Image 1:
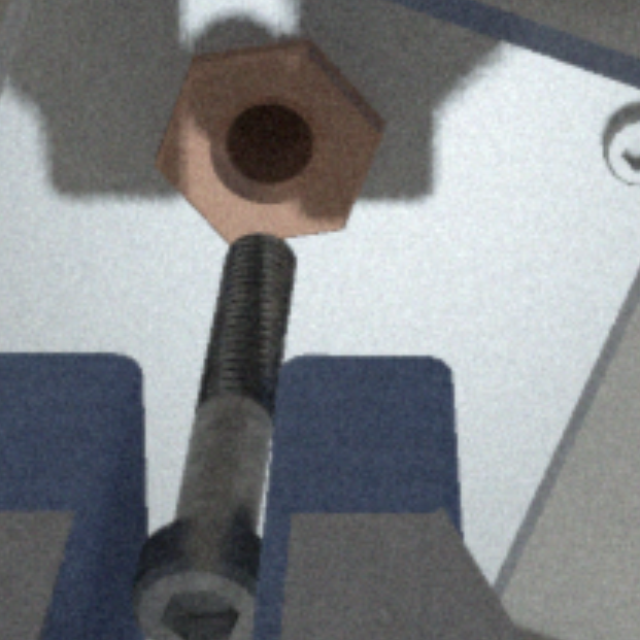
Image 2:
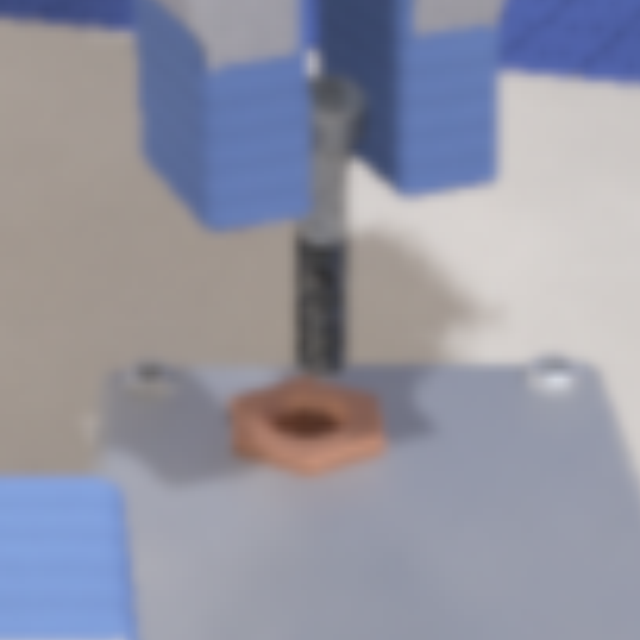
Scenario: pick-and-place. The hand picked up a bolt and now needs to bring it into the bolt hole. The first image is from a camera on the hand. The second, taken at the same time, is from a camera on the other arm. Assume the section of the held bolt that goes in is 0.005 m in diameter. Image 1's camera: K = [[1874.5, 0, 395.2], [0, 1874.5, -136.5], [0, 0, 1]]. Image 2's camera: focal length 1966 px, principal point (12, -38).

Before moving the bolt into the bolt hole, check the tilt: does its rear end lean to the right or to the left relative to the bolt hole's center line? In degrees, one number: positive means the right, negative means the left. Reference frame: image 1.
-1
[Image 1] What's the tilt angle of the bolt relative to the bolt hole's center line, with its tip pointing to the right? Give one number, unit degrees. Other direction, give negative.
1
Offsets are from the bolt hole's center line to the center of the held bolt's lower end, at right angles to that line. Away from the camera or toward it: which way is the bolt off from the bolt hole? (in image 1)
away
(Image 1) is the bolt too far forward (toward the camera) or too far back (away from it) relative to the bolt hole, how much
too far back, 4.3 mm
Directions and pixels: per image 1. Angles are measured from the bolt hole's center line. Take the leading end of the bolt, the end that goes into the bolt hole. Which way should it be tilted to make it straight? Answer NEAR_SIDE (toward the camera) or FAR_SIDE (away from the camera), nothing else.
FAR_SIDE
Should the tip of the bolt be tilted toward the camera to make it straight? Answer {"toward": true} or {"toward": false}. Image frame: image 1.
{"toward": false}
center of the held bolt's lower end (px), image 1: (261, 259)
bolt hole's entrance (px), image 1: (268, 150)
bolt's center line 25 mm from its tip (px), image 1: (212, 547)
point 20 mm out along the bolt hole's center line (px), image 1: (249, 291)
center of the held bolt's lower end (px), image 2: (320, 363)
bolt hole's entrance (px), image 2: (305, 415)
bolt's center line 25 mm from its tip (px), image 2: (322, 140)
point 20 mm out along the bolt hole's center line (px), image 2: (300, 227)
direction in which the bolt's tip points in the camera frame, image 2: [0.07, 0.88, 0.47]
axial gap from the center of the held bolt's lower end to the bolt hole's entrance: 7.9 mm
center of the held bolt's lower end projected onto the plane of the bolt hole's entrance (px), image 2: (322, 437)
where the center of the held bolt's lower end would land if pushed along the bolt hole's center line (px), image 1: (268, 205)
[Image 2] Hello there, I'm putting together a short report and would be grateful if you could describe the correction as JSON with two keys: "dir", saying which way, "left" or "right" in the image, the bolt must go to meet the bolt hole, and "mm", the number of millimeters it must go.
{"dir": "left", "mm": 1.6}
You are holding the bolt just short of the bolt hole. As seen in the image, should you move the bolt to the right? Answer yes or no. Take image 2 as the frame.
No
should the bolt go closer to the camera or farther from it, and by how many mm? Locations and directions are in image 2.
farther from the camera, 4.1 mm
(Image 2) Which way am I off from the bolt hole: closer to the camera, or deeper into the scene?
Closer to the camera.
